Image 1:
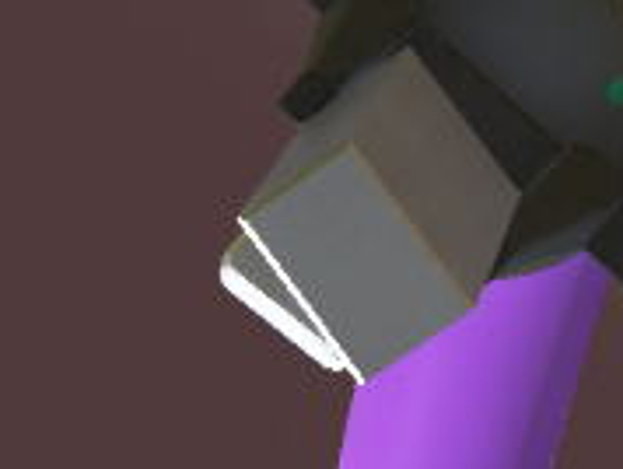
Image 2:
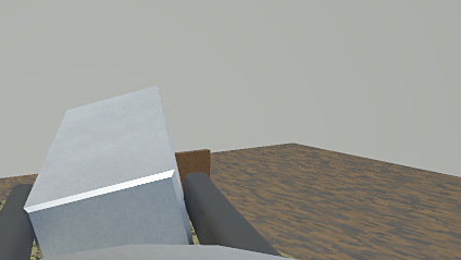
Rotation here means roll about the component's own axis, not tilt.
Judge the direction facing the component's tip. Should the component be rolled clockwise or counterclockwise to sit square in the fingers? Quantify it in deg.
Counterclockwise, 12°
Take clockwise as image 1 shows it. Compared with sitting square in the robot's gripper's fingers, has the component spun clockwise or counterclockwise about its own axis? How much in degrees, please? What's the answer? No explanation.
Clockwise, 12°
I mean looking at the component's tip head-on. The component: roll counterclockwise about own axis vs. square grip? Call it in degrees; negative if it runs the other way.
-12
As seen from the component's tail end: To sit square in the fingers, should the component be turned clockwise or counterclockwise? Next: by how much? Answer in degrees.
Clockwise, 12°
